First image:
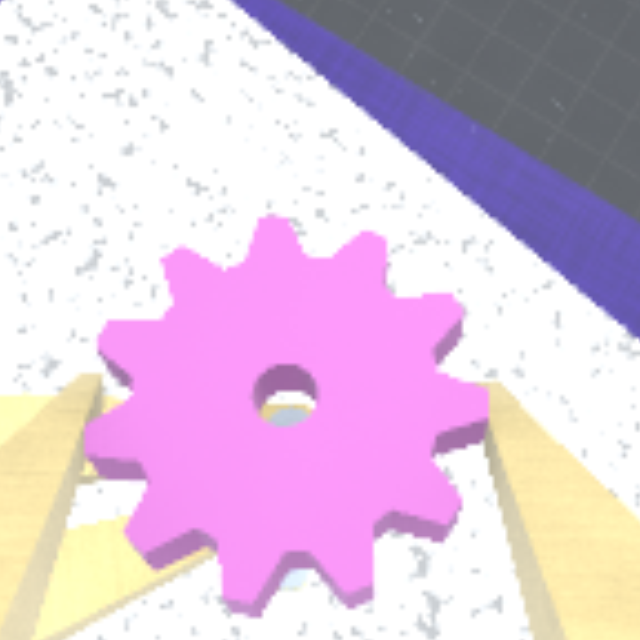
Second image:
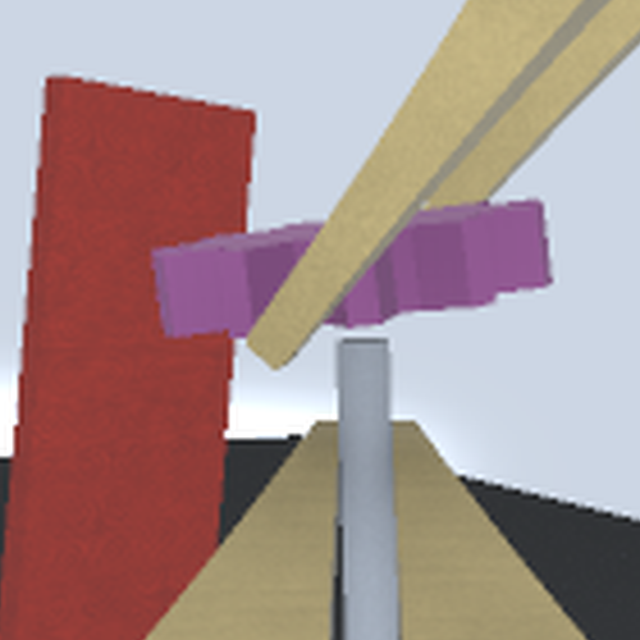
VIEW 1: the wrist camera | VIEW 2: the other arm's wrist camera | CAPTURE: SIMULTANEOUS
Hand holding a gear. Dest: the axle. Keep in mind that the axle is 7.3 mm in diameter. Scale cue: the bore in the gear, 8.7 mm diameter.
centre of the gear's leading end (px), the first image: [289, 420]
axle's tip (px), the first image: [291, 432]
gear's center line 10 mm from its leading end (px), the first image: [285, 395]
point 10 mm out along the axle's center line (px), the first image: [291, 415]
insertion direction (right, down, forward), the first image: [-0.04, 0.40, 0.92]
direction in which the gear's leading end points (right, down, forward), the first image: [0.02, 0.47, 0.88]
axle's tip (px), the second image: [362, 340]
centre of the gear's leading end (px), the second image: [357, 301]
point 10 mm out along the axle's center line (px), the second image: [360, 266]
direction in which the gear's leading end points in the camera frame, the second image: [0.13, 0.99, 0.09]
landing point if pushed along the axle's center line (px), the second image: [358, 340]
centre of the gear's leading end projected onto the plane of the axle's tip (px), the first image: [289, 429]
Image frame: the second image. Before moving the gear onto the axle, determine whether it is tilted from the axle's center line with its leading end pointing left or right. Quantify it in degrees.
right, 5.6°
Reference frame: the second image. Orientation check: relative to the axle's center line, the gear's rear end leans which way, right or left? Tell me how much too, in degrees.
left, 5.6°
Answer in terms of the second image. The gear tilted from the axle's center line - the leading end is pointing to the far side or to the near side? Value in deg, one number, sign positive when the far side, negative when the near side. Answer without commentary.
2.7
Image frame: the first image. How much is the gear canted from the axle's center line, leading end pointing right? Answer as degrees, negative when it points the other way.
3.7
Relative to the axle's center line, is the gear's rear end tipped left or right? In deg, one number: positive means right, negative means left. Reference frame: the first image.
-3.7
